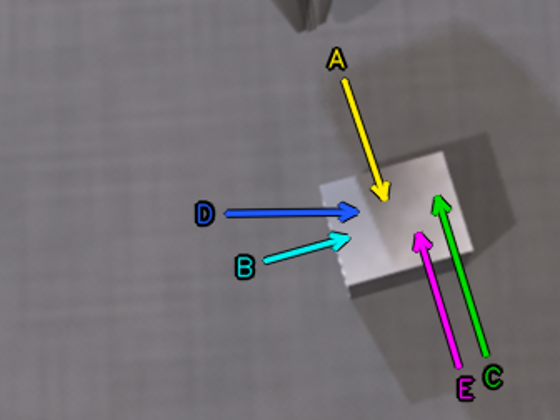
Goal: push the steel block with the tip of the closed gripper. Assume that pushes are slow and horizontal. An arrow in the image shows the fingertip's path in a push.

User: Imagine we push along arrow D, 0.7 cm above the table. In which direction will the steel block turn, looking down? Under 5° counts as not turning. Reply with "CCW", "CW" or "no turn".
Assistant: CW
